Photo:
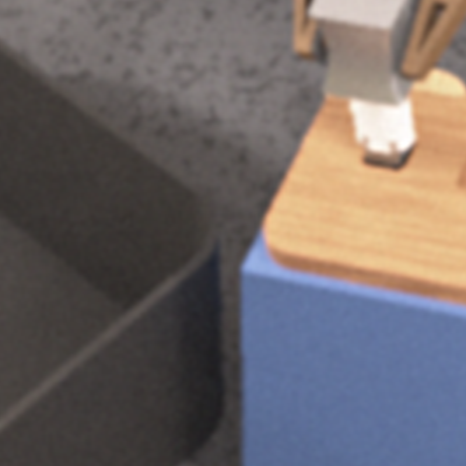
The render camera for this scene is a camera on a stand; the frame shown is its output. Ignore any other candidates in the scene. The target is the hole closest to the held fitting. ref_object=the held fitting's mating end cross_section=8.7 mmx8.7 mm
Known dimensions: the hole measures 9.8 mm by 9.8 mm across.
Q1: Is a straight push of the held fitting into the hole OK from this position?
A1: Yes. It's lined up and straight, so push it straight in.

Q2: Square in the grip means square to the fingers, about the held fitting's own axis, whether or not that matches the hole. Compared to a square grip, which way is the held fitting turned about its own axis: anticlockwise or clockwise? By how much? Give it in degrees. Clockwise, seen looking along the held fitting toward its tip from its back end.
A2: Unclear from this view: somewhere between 22 degrees clockwise and 8 degrees anticlockwise. I'd look again from closer, or from another side.

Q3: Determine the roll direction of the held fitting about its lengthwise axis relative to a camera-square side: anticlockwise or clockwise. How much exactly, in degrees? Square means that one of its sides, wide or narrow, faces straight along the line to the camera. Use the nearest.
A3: Hard to tell from this view: somewhere between 45 degrees clockwise and 15 degrees clockwise. A closer look or another angle would help.

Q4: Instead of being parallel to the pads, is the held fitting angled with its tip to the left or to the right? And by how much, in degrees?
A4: 0 degrees
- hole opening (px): [388, 152]
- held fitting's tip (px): [388, 150]
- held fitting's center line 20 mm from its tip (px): [378, 89]
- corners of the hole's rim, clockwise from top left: [375, 133], [416, 140], [401, 171], [361, 163]
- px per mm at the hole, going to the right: 4.4
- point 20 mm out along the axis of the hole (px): [378, 90]
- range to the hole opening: 63.4 cm
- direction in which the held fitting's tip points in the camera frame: [0.14, 0.68, 0.72]
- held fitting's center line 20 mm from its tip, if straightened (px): [378, 89]
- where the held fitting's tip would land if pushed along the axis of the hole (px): [388, 152]
